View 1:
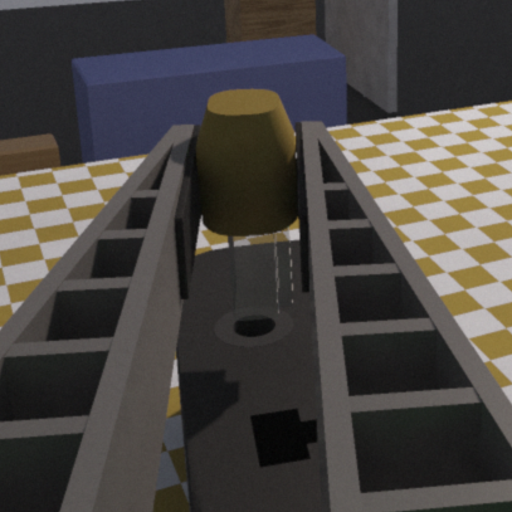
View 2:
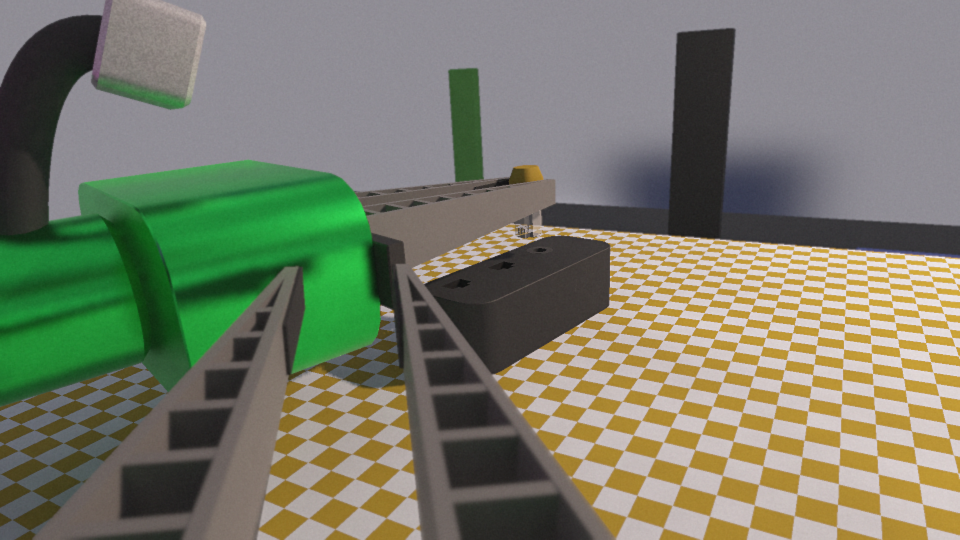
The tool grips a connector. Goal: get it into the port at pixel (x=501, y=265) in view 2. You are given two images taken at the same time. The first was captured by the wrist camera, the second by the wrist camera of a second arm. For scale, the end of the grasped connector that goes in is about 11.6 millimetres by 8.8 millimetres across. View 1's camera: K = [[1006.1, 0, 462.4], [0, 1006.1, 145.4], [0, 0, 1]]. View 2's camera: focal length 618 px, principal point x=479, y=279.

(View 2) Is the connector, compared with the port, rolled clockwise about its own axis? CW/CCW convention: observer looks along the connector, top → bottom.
Yes

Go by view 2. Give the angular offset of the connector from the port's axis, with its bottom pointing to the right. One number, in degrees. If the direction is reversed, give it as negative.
+1

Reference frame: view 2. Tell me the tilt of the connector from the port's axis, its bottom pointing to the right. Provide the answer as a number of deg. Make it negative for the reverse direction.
+1

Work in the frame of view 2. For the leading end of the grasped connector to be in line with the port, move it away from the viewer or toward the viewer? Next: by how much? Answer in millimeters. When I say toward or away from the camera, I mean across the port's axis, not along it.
Toward, 17.3 mm

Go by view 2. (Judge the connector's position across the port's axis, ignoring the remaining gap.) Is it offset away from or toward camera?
Away

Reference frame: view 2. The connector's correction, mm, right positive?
-13.4 mm

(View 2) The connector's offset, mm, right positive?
13.4 mm
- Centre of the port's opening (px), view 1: x=279, y=436
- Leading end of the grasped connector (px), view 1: x=257, y=301
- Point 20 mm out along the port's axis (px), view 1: x=274, y=312
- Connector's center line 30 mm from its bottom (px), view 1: x=244, y=120
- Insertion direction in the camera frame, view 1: [-0.03, 0.93, 0.36]
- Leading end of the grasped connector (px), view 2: x=528, y=235
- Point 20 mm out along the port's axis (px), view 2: x=499, y=223
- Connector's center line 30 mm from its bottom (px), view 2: x=525, y=173
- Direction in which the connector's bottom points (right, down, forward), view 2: [0.07, 0.95, 0.31]
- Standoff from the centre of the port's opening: 9.6 mm
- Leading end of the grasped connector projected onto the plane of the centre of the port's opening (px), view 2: x=529, y=254
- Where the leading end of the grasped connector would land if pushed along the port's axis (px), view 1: x=259, y=353
